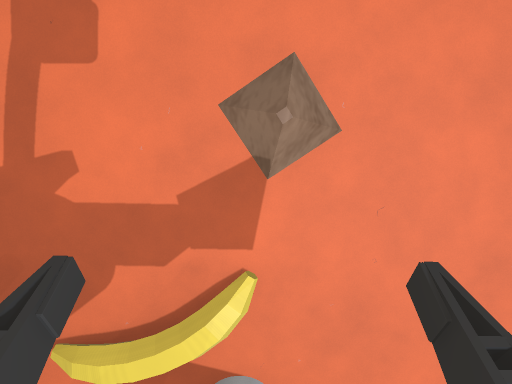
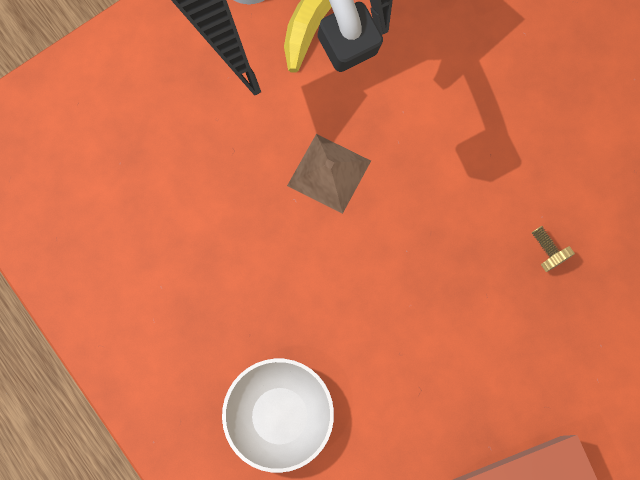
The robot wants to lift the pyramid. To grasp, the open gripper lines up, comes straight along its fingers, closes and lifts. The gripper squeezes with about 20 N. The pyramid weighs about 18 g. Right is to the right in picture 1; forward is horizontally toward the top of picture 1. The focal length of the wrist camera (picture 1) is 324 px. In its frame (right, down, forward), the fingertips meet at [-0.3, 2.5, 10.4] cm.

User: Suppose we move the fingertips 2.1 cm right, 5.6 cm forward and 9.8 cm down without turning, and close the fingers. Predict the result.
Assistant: It slips out of the fingers as they lift.

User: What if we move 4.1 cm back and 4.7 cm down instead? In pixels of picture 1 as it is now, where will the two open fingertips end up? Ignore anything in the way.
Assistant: [138, 308] and [357, 311]

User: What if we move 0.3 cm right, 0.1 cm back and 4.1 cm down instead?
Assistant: [134, 233] and [373, 237]
